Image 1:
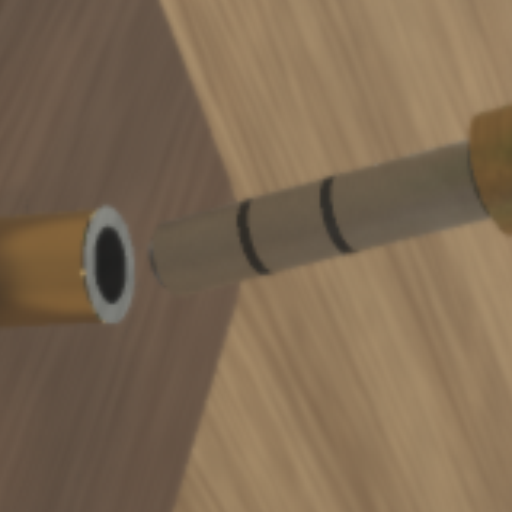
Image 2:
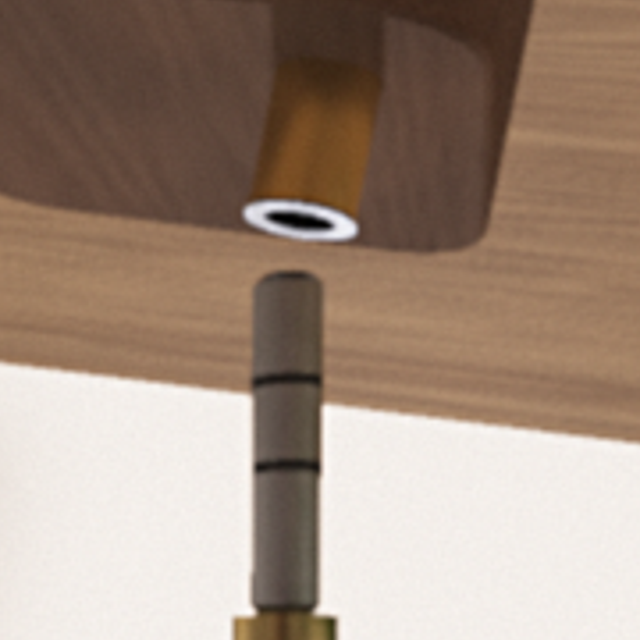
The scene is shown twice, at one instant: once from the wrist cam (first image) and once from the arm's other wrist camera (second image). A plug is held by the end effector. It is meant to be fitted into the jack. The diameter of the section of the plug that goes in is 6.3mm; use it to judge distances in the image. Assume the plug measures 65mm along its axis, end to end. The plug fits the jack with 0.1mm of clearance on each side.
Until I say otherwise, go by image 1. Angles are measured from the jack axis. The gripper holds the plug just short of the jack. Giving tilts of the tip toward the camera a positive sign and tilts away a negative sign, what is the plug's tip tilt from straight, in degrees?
-6°
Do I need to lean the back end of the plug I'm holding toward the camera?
No.
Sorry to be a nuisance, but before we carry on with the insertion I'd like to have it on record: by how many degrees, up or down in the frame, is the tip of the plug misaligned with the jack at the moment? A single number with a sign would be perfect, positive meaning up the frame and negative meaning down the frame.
-9°
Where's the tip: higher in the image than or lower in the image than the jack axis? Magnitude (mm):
0.0 mm
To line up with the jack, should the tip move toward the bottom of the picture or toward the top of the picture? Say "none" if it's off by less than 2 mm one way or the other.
none
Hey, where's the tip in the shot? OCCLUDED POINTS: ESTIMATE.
[162, 261]
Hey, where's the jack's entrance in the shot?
[109, 264]
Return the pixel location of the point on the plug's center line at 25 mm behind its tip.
[435, 189]
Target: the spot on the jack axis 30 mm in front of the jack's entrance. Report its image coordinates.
[455, 241]
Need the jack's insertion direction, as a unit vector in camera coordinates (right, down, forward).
[-0.92, 0.13, 0.38]
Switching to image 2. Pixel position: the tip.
[288, 276]
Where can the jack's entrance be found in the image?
[300, 220]
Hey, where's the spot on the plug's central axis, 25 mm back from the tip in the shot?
[285, 560]
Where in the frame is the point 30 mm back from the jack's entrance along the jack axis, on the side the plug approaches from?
[232, 556]
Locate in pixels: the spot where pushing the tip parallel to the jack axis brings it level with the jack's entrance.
[299, 220]
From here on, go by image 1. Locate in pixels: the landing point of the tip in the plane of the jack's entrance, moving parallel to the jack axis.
[110, 265]
